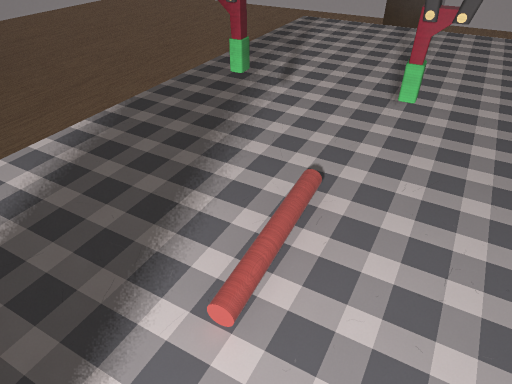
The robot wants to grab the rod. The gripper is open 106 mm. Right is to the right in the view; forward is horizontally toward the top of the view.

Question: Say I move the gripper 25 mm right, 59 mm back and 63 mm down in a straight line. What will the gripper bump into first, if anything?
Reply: Nothing
